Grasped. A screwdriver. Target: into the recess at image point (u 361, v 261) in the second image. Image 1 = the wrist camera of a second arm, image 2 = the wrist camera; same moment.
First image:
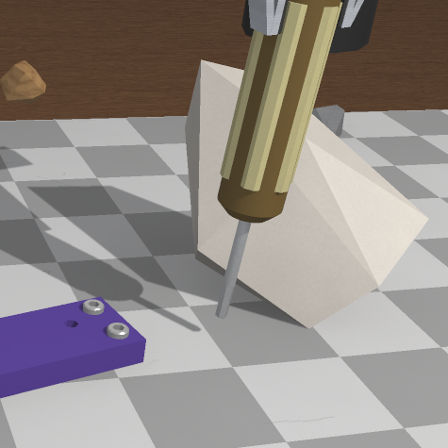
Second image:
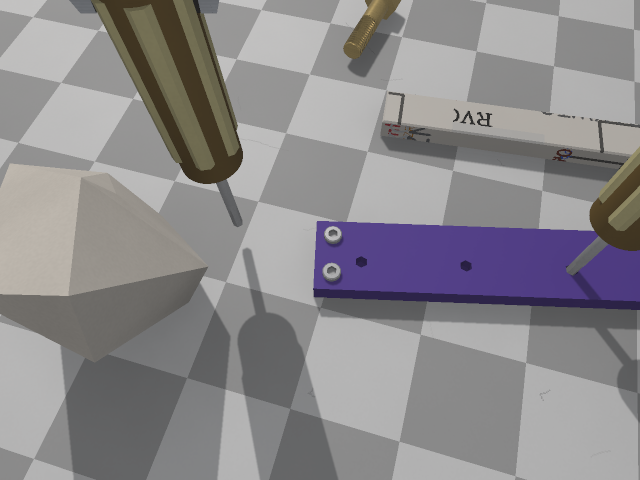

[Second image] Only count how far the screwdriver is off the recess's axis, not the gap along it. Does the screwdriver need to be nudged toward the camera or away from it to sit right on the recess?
Toward it
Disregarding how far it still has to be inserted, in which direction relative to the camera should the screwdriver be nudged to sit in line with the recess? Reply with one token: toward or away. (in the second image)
toward
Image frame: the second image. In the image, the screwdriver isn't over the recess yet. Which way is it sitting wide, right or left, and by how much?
Left, 38.5 mm
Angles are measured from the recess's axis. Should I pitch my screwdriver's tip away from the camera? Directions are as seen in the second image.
Yes.
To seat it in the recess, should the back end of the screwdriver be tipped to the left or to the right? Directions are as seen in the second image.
right
